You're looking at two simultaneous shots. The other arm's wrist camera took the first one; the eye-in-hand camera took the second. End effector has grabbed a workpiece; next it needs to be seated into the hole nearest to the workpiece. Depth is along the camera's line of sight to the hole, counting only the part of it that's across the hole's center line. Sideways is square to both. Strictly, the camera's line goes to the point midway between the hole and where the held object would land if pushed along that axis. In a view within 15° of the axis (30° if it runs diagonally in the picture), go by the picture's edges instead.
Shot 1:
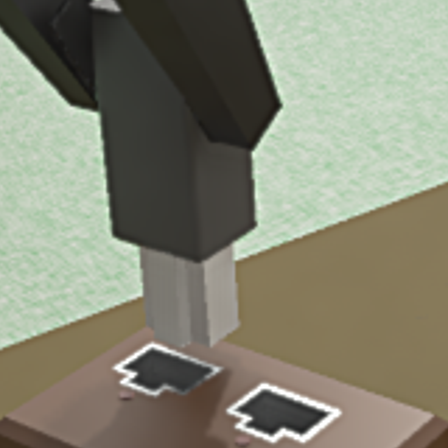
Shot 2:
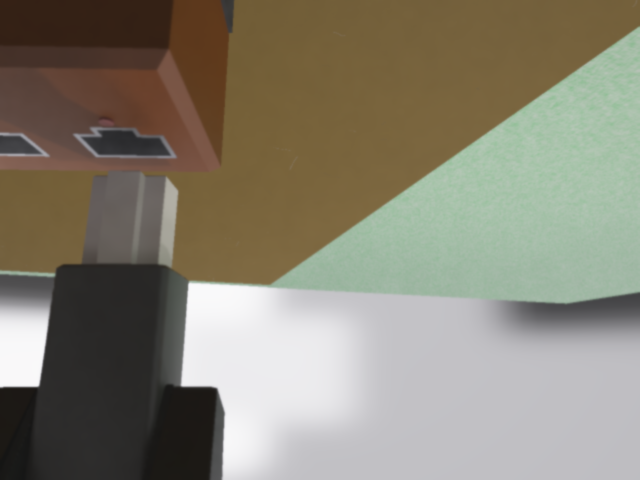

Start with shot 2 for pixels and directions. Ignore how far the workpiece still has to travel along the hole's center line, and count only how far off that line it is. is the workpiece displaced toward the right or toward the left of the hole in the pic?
toward the right
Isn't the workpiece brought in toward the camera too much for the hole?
No
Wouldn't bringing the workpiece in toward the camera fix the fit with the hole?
Yes
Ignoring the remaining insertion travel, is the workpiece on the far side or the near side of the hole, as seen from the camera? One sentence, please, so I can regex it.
It is on the far side.
